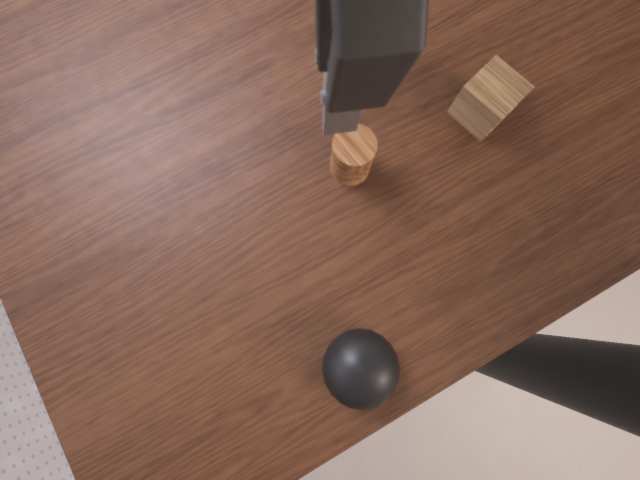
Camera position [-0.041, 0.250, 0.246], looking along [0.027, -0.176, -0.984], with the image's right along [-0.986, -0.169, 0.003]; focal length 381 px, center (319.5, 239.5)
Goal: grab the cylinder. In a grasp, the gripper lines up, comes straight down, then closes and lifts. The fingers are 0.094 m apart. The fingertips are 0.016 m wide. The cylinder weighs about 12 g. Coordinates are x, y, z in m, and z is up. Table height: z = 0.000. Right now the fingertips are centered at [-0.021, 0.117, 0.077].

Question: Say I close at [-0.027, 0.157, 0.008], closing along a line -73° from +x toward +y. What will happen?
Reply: It slips out as the fingers close.
